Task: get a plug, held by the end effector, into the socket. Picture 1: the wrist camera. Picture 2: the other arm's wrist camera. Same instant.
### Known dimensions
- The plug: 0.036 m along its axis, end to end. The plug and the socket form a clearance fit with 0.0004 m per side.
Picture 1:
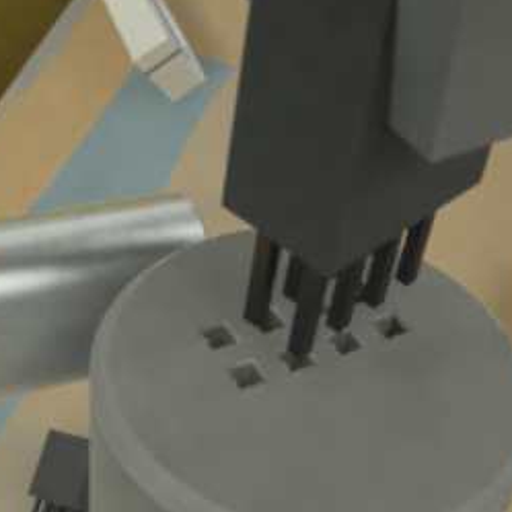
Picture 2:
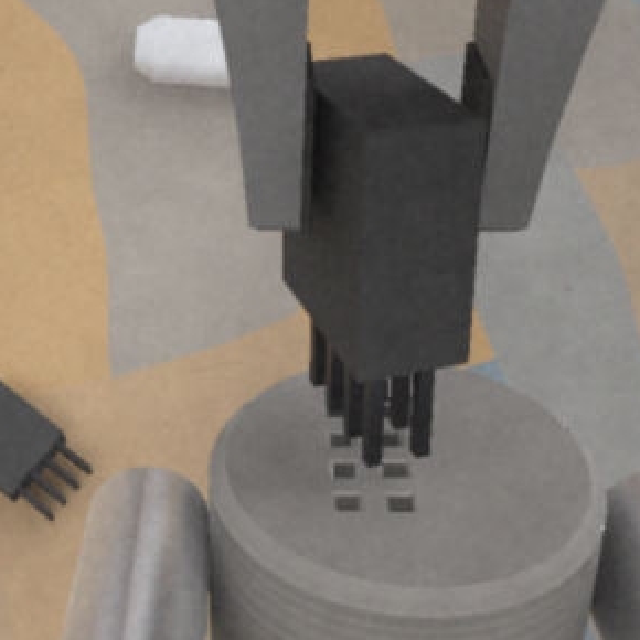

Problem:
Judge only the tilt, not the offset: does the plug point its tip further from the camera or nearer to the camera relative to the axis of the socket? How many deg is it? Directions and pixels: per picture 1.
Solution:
nearer, 2°

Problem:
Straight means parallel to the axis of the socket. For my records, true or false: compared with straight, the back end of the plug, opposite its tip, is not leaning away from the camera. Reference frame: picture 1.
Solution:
False

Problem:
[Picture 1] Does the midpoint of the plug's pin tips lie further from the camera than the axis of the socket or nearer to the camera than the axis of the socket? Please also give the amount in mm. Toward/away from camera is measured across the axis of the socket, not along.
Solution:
further, 1.6 mm

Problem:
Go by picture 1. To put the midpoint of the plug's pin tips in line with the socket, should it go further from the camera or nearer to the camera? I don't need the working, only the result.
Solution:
nearer

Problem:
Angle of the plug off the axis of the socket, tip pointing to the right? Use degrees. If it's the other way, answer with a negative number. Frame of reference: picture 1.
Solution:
-1

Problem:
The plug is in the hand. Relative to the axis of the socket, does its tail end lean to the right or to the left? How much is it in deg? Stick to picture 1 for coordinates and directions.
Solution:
right, 1°

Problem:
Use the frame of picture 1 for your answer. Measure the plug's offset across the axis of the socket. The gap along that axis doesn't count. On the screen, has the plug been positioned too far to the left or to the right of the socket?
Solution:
It has been positioned too far to the right.

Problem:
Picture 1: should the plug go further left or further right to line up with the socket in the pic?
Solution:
further left

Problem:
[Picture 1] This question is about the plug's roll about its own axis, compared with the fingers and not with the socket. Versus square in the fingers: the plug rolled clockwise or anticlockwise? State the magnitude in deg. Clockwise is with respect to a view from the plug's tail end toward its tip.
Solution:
anticlockwise, 17°

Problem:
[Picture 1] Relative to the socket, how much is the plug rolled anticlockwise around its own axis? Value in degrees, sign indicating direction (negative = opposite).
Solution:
17

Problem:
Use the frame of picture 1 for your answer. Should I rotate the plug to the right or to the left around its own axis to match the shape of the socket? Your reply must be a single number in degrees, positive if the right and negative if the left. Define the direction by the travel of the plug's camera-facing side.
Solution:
-17
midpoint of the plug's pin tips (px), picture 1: (333, 298)
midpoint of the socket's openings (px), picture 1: (306, 329)
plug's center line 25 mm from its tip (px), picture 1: (392, 47)
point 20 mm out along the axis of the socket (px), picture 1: (344, 145)
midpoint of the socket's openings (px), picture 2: (367, 452)
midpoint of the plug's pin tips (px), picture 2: (366, 415)
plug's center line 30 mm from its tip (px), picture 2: (375, 145)
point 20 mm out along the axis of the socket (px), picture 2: (378, 284)
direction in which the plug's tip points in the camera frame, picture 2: [0.01, 0.91, 0.41]
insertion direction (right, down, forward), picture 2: [0.00, 0.90, 0.45]
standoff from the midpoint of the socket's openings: 2.9 mm
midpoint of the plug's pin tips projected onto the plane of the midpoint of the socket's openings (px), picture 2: (364, 438)
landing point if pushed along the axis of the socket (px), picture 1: (327, 322)
